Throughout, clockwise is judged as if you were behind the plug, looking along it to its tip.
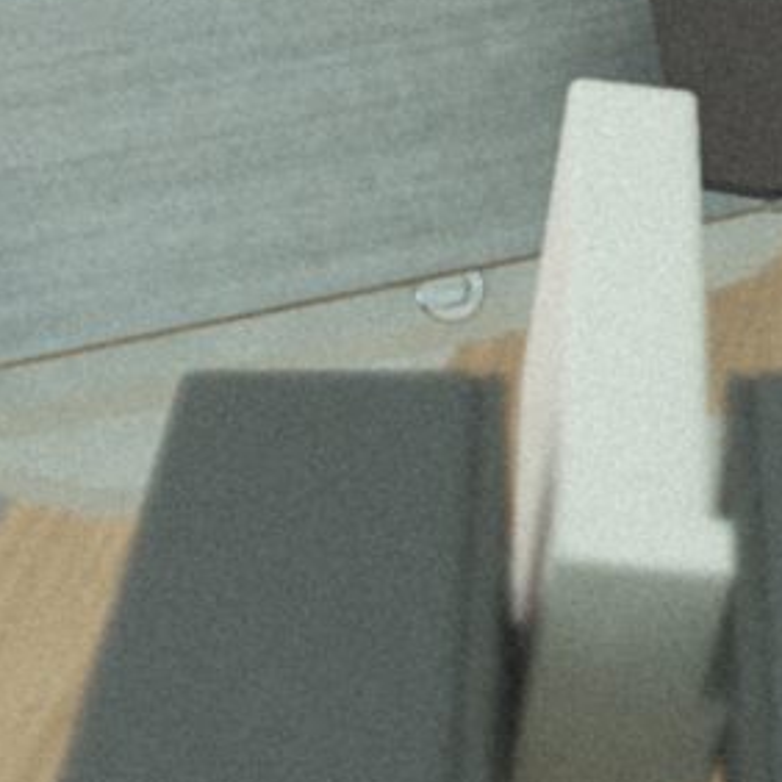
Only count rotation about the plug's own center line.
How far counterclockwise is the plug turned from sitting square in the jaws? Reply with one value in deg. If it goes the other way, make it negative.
-8
